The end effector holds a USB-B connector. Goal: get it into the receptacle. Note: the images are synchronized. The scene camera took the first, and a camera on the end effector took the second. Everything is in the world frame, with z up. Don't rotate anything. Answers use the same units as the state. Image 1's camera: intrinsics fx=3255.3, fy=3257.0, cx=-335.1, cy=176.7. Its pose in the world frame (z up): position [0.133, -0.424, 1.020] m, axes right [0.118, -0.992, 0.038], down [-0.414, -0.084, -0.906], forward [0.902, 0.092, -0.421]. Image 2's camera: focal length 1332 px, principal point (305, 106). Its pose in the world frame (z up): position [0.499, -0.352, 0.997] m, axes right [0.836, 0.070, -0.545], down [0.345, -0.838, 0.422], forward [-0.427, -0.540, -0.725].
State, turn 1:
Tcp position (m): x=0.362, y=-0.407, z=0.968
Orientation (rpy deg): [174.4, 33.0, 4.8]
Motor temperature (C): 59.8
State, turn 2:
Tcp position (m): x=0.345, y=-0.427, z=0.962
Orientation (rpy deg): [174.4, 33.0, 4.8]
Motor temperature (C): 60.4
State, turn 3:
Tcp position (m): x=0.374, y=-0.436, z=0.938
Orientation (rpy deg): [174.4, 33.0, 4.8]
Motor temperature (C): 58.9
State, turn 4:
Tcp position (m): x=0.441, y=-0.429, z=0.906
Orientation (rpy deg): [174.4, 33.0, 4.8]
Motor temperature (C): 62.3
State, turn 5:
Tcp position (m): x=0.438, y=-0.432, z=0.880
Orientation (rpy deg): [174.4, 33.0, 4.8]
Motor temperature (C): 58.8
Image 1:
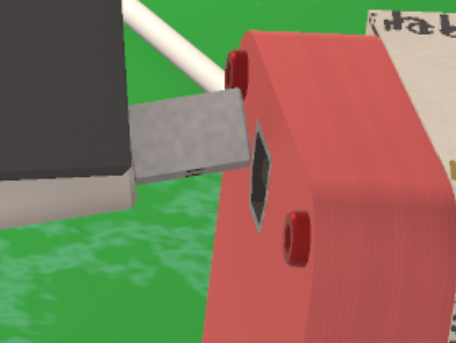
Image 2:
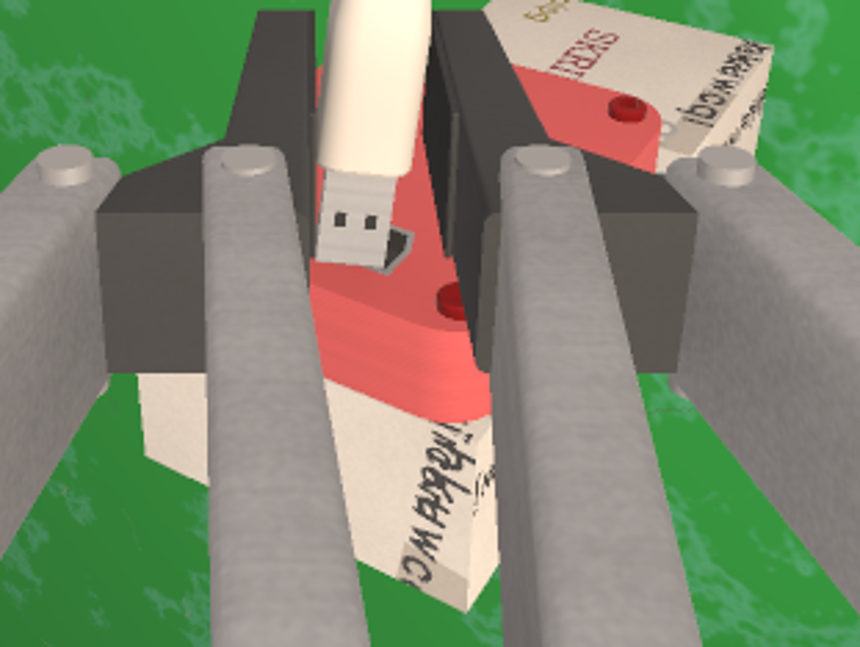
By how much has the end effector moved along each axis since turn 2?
x=0.093, y=-0.005, z=-0.082
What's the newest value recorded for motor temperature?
58.8 C
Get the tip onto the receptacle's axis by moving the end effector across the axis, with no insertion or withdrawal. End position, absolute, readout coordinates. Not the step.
x=0.438, y=-0.432, z=0.874
